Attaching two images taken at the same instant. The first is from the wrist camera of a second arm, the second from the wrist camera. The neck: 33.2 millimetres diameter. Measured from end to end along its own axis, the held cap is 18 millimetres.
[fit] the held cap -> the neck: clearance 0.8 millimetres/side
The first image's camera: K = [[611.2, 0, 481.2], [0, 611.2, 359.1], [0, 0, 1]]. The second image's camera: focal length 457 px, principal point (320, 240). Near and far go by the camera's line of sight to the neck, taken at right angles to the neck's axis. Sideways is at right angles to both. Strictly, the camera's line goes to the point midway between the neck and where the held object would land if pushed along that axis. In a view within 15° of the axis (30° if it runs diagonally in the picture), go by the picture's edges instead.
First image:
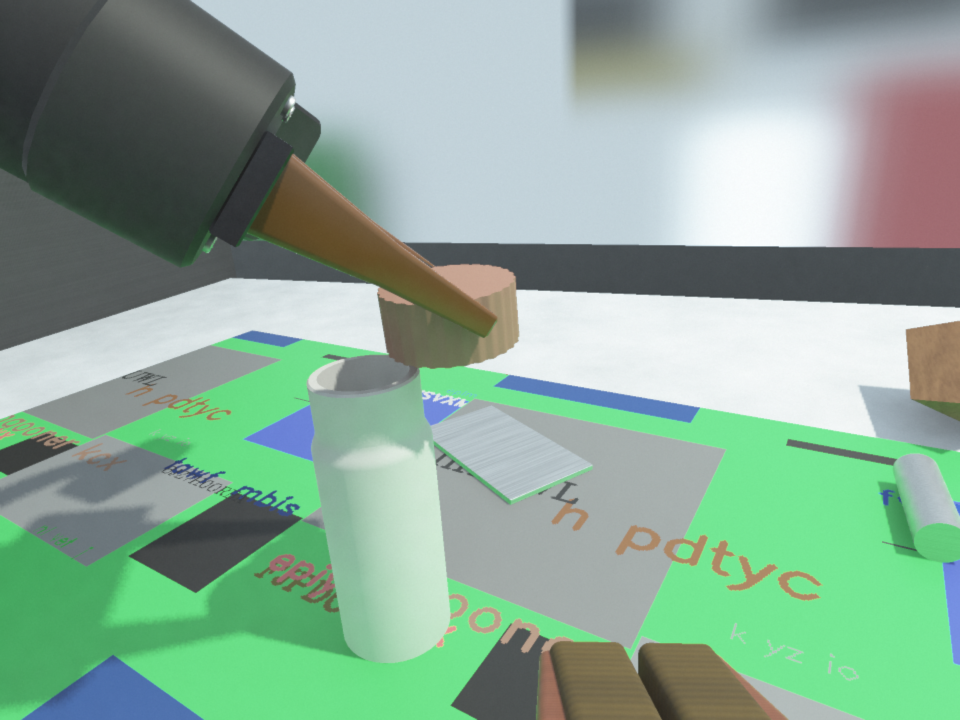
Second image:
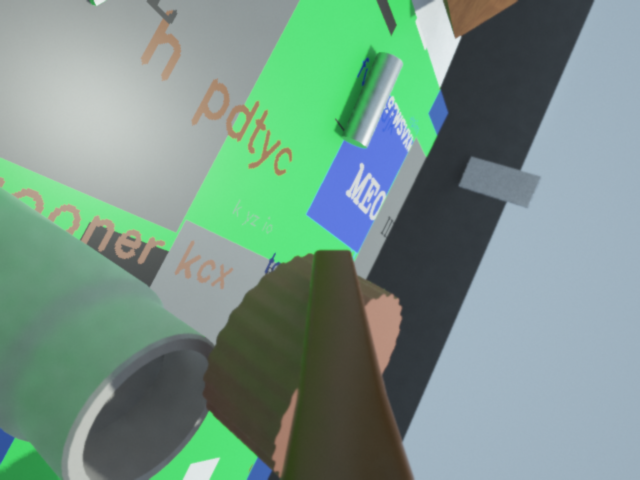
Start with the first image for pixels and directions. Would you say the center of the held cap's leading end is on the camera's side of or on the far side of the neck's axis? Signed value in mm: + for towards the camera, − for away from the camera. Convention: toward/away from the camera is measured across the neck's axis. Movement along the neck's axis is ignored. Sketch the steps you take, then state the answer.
The first image: leading end at (453, 341), neck at (363, 372)
The second image: leading end at (278, 337), neck at (155, 416)
Let g be the gap along the axis, d the offset away from the first image's camera, and s the offset to the right in the first image
s ≈ 27.6 mm
In the first image it looks 5.9 mm out along the axis: 0.94 g + 0.35 d - 0.03 s = 5.9
In the second image it looks 8.3 mm out along the axis: 0.83 g - 0.52 d + 0.21 s = 8.3
Solving: g = 5.6 mm, d = 4.1 mm
Answer: -4.1
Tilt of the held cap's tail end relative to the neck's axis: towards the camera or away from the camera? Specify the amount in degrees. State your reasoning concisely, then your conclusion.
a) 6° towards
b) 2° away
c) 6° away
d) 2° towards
Leading end at (453, 341)
10 mm back along its center line: (449, 310)
If it were straight, that would be at (450, 309)
The difference has a component of 0.4 px towards the camera
At about 0.94 px/mm, that's 0.4 / 0.94 = 0.4 mm
Its tail end leans asin(0.4 / 10) = 2° that way, so its leading end points away from the camera
Answer: d
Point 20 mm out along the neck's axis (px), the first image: (354, 307)
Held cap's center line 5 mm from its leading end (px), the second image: (295, 349)
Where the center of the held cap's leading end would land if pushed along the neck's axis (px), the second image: (259, 325)
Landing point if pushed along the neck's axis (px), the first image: (454, 358)
